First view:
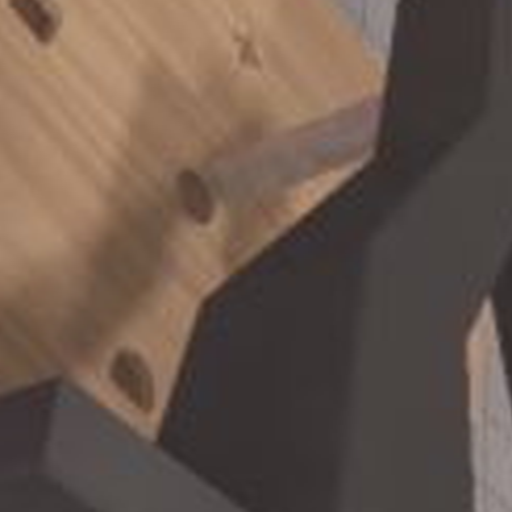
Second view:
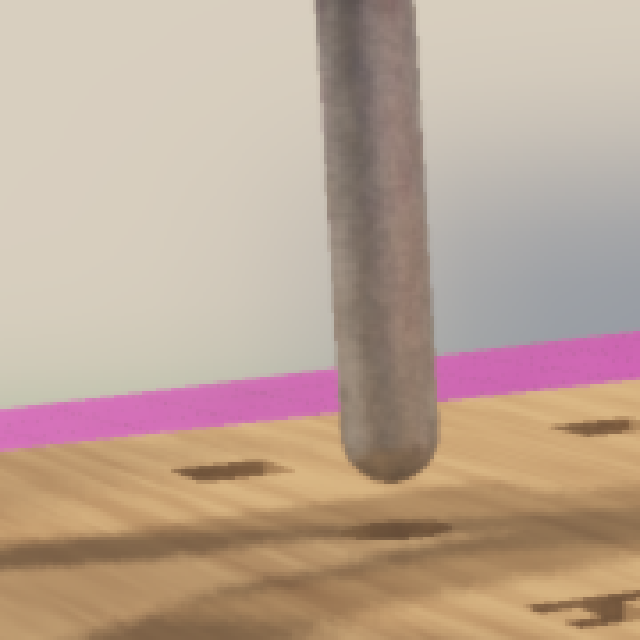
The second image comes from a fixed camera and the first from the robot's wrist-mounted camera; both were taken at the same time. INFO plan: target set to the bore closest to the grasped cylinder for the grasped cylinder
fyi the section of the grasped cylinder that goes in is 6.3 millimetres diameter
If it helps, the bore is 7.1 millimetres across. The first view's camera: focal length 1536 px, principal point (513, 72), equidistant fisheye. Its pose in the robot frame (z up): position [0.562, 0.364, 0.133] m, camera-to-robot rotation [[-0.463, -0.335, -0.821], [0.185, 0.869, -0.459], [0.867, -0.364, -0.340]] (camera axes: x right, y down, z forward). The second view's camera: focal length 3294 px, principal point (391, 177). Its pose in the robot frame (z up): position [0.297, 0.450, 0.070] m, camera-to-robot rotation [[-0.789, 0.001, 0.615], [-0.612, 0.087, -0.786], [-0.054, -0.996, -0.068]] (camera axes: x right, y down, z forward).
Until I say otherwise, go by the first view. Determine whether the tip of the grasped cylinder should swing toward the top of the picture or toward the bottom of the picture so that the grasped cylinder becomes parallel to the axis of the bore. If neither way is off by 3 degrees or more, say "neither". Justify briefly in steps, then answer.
Tip at (215, 188)
20 mm back along its center line: (355, 132)
If it were straight, that would be at (353, 129)
The difference has a component of 3.3 px toward the bottom of the picture
At about 8.83 px/mm, that's 3.3 / 8.83 = 0.4 mm
Its tail end leans asin(0.4 / 20) = 1° that way, so its tip points toward the top of the picture
Final answer: neither
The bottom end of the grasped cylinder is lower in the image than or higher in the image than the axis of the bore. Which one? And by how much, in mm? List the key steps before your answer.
Tip at (215, 188), bore at (195, 196)
Gap along the axis ≈ 3.2 mm
Pushed straight in, it lands at (195, 196)
Its miss has a component of 0.2 px toward the bottom of the picture
Scale that way ≈ 8.34 px/mm
Offset = 0.2 / 8.34 = 0.0 mm
Final answer: 0.0 mm
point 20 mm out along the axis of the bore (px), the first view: (331, 139)
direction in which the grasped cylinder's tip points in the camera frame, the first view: [-0.87, 0.35, 0.34]
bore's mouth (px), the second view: (396, 530)
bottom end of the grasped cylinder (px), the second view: (392, 481)
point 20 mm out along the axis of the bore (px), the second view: (379, 218)
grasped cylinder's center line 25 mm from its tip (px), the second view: (370, 90)
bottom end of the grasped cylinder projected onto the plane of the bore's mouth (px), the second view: (395, 530)
